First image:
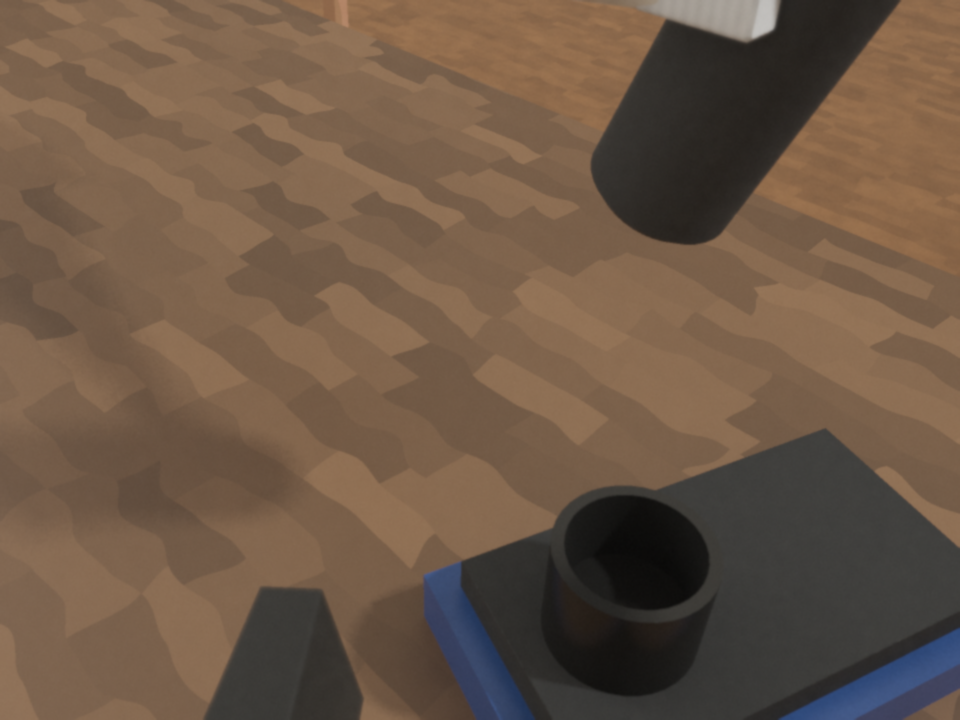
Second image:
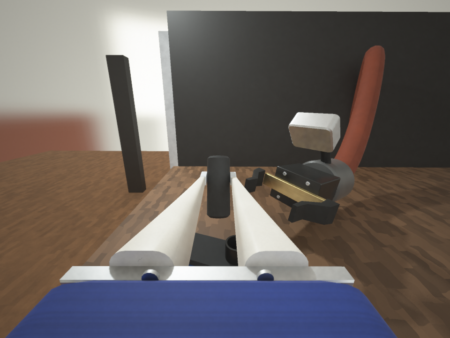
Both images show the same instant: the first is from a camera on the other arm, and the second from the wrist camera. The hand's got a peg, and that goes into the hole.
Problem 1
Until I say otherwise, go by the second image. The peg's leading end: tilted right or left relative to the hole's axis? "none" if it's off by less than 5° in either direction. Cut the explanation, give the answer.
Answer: none
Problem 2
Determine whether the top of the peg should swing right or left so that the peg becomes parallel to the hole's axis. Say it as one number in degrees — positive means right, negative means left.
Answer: 1
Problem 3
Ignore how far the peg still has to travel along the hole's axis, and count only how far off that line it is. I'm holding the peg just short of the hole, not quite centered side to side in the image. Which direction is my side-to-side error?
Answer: Leftward.
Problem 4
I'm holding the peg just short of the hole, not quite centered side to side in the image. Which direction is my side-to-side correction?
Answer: Rightward.
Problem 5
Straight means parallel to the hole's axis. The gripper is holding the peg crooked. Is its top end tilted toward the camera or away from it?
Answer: away
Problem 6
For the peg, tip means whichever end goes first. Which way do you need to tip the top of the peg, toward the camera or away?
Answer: toward
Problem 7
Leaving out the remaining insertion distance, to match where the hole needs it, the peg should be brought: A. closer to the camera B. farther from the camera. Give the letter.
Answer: B
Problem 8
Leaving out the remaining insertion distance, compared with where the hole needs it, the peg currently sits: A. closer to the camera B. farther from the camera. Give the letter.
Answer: A
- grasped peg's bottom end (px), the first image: (654, 196)
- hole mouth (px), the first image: (636, 548)
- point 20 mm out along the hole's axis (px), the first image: (658, 452)
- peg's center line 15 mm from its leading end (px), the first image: (707, 114)
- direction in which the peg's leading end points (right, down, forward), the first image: [-0.30, 0.56, 0.78]
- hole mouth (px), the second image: (237, 242)
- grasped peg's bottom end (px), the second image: (218, 216)
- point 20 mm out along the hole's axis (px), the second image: (237, 226)
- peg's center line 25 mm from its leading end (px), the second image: (218, 189)
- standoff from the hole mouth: 43.6 mm
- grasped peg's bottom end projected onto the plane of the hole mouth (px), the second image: (218, 255)
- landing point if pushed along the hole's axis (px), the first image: (613, 424)
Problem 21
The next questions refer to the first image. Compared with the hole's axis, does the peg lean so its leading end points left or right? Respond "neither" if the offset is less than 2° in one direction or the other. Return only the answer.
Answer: left
